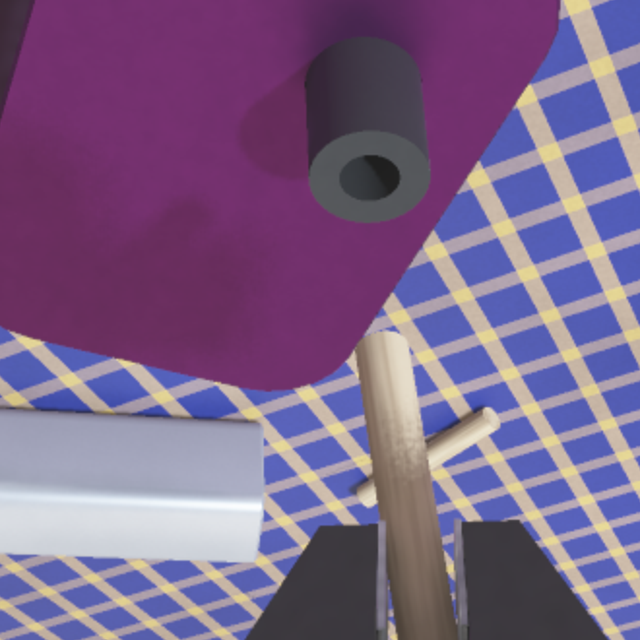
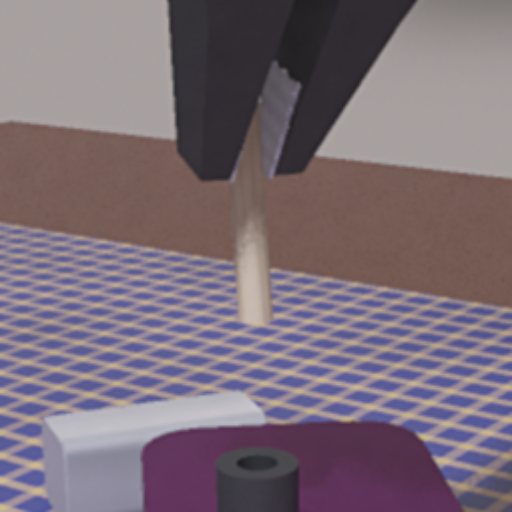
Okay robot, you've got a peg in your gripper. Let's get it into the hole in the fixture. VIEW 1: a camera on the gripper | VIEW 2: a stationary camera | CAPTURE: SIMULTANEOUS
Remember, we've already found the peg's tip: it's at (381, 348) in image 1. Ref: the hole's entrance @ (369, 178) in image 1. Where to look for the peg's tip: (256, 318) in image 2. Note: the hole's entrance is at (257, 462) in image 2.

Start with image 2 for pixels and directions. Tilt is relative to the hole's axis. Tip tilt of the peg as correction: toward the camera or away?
As correction, the tip should be tilted 2° toward the camera.
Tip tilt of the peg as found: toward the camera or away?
As found, the tip is tilted 2° away from the camera.
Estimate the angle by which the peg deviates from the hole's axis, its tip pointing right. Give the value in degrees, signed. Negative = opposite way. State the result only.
3
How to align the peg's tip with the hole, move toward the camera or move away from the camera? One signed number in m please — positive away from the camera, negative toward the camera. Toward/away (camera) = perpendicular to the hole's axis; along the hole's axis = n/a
0.0001
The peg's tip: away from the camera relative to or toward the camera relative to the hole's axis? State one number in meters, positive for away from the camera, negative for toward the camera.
-0.0001
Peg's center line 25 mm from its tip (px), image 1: (419, 588)
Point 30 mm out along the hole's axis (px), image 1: (387, 426)
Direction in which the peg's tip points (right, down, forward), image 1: [-0.14, -0.85, 0.51]
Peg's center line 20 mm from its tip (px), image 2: (245, 177)
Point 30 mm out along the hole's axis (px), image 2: (255, 258)
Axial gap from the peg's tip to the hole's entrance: 0.0215 m
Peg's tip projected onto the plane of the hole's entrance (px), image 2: (257, 463)
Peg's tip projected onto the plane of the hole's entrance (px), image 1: (369, 177)
